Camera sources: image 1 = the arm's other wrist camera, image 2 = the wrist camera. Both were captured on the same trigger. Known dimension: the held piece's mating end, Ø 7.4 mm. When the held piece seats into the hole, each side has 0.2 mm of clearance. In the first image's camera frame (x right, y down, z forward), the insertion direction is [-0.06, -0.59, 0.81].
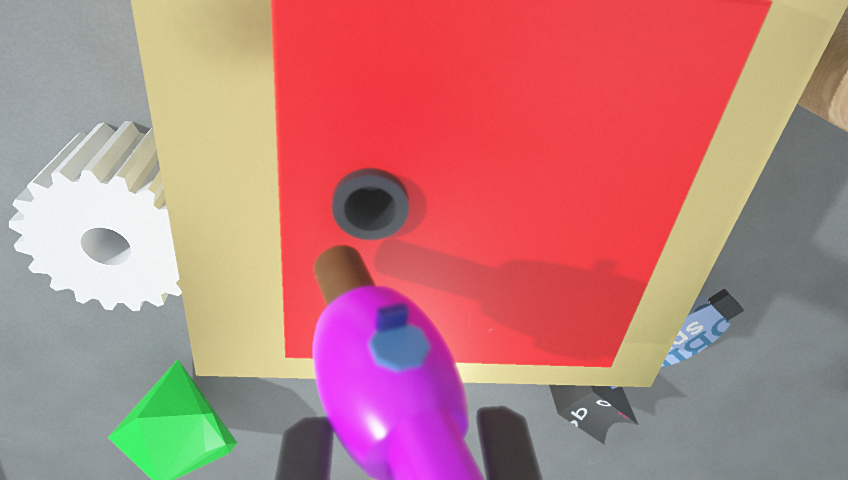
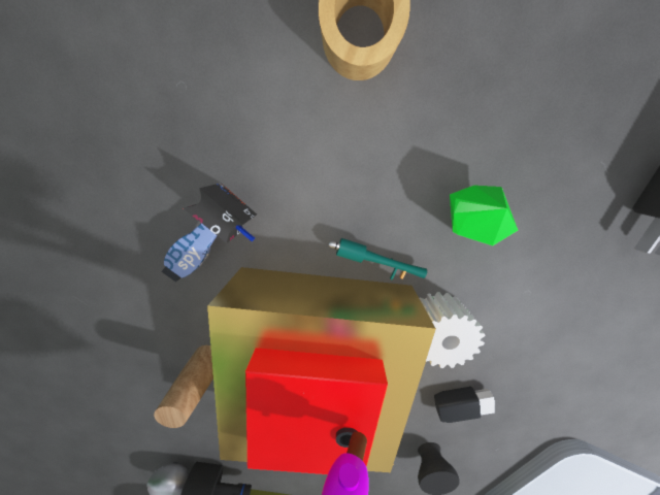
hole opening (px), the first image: (370, 209)
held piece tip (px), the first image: (337, 263)
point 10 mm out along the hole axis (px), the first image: (369, 250)
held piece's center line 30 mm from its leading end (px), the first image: (411, 433)
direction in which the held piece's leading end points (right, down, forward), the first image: [-0.39, -0.61, 0.69]
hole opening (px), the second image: (347, 440)
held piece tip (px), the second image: (359, 437)
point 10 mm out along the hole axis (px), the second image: (348, 464)
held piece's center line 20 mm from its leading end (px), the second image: (346, 487)
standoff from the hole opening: 3 mm
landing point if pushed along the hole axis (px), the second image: (358, 430)
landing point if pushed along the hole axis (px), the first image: (338, 250)
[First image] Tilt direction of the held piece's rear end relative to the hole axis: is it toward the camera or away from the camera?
away
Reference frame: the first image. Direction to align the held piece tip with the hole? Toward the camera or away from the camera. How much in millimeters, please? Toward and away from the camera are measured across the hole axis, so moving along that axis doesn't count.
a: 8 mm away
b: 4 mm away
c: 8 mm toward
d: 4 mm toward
c
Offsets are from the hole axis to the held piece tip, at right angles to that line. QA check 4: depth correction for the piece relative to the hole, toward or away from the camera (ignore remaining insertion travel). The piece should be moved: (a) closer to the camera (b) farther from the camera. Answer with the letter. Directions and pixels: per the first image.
a
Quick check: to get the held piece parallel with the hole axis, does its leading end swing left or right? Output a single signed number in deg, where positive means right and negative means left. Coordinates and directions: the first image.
20
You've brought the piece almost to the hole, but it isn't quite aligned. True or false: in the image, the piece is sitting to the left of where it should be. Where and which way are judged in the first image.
True
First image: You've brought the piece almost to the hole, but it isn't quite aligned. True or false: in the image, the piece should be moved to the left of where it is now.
False
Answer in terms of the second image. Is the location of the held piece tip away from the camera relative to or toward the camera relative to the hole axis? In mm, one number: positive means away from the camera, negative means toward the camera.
-7
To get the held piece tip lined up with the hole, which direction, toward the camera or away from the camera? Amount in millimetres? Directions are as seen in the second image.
away, 7 mm
